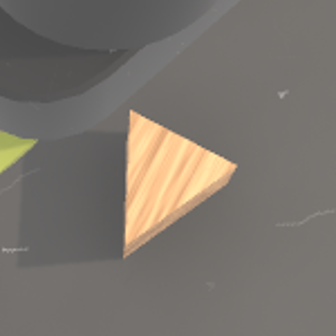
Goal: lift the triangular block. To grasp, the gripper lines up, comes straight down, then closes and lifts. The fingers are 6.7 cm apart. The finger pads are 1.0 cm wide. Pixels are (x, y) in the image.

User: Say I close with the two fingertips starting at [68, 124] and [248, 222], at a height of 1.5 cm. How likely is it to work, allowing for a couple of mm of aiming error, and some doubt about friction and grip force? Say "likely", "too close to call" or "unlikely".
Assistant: too close to call
